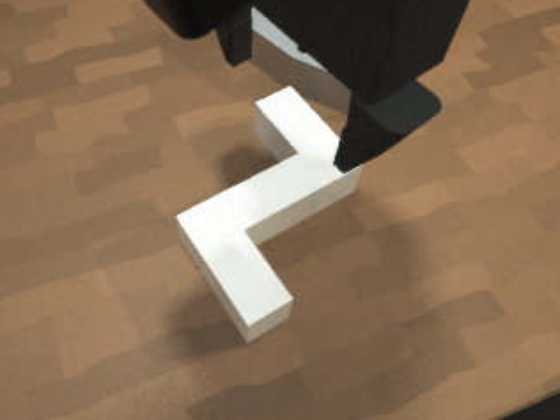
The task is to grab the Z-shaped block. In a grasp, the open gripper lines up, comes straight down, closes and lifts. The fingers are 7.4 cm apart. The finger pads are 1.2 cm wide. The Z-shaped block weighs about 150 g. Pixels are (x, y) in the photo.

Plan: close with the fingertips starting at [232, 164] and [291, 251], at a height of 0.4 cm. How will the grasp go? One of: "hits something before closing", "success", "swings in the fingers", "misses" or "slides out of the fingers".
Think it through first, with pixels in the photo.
Way in: clear.
The fingers overlap it by 2.4 cm from their tips.
Width at the pads: 2.8 cm
Once gripped, the pads press on it head-on.
Weight: about 150 g
Center of mass: [270, 203], 0.3 cm horizontally from the middle of where it's gripped
The pads can hold that.
Answer: success
